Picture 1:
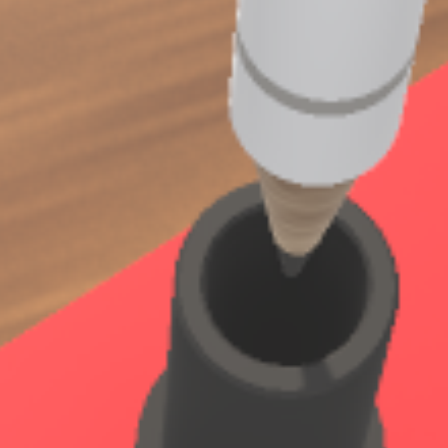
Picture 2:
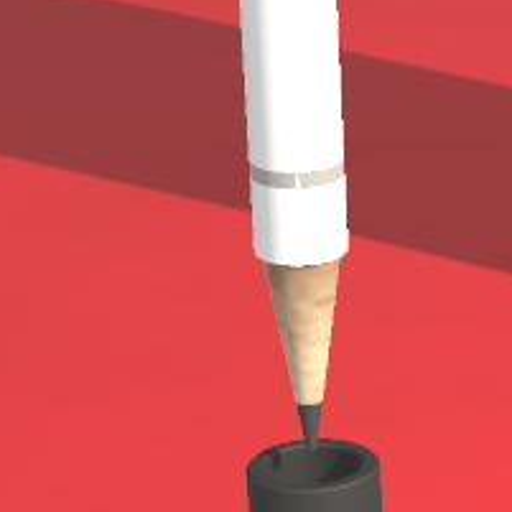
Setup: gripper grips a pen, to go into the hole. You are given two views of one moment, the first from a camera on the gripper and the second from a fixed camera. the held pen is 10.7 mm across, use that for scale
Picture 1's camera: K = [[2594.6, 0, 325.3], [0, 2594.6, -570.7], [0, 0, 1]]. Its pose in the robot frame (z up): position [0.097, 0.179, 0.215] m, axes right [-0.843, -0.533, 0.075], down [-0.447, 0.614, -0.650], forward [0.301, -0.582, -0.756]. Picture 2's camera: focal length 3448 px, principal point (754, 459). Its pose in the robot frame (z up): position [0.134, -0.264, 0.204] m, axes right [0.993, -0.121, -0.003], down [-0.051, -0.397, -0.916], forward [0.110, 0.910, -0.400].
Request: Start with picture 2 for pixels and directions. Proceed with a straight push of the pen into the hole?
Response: Yes. It's lined up and straight, so guide it straight in.
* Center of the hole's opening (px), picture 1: (287, 282)
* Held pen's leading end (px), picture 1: (291, 269)
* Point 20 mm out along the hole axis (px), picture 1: (307, 156)
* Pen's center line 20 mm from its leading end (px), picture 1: (310, 139)
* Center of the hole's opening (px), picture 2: (313, 463)
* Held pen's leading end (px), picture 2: (311, 448)
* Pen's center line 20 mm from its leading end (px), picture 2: (303, 289)
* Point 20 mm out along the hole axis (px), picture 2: (303, 305)
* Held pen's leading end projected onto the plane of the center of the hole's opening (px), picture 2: (312, 464)
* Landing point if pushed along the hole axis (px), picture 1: (289, 281)
